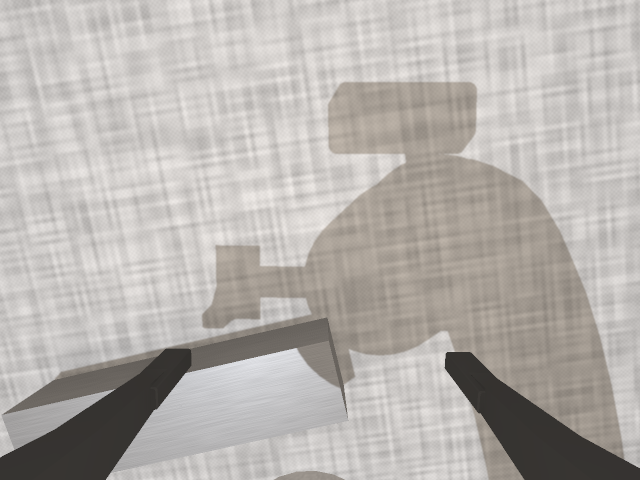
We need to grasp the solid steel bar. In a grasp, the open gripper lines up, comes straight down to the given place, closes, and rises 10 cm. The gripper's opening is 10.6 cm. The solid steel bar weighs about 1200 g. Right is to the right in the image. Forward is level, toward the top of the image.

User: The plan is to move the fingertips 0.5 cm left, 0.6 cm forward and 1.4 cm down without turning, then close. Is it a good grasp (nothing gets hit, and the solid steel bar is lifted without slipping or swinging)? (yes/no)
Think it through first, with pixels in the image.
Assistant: Open fingertips: (192, 331) and (423, 334)
Their height above the table: 1.5 cm
Way in: clear.
The fingers overlap it by 1.3 cm from their tips.
They meet a corner or a slope.
That's too steep for friction to hold.
Answer: no
